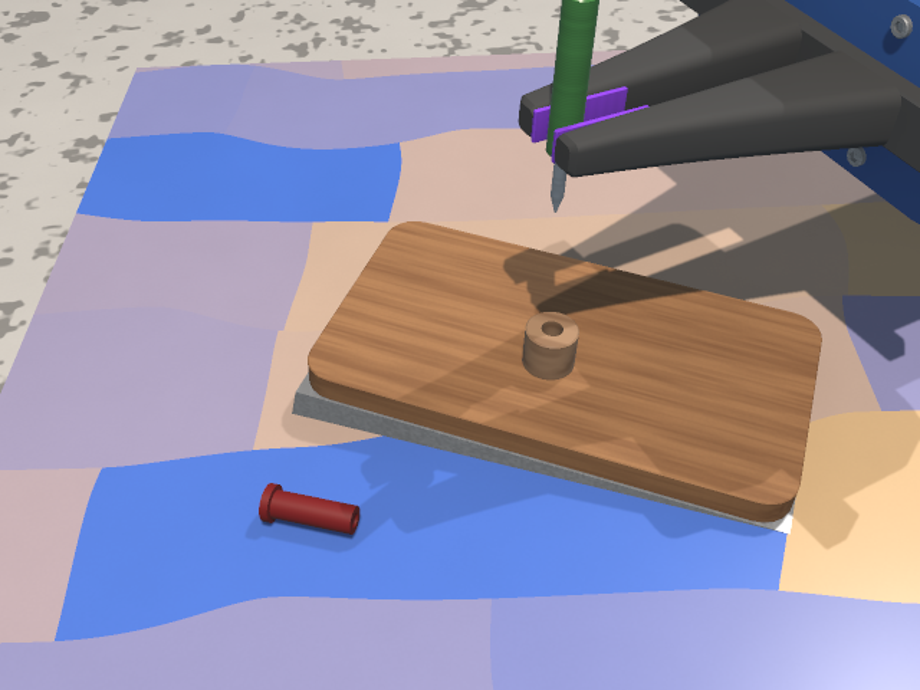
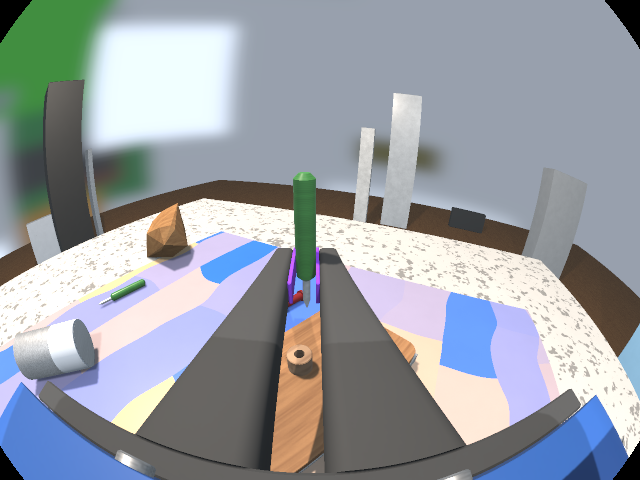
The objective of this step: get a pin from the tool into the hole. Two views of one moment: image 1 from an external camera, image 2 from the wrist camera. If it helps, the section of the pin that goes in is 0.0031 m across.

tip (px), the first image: (555, 212)

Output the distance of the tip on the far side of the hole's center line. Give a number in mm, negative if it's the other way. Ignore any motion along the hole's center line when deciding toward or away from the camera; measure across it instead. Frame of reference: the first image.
3.8
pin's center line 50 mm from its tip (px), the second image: (304, 186)
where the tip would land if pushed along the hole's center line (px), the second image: (308, 354)

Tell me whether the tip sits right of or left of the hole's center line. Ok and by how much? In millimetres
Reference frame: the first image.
left, 2.7 mm
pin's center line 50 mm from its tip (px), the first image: (579, 6)
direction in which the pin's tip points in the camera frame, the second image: [-0.01, 0.90, 0.44]
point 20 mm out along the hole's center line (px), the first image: (560, 266)
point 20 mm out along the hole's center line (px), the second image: (297, 327)
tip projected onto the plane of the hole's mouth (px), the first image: (542, 317)
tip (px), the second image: (307, 307)
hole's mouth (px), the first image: (552, 328)
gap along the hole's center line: 32.4 mm
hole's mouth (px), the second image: (299, 353)

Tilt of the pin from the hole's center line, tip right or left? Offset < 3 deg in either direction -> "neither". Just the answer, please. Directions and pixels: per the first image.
neither

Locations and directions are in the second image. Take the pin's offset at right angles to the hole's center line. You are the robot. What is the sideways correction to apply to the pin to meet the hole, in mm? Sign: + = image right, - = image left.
-4.7 mm
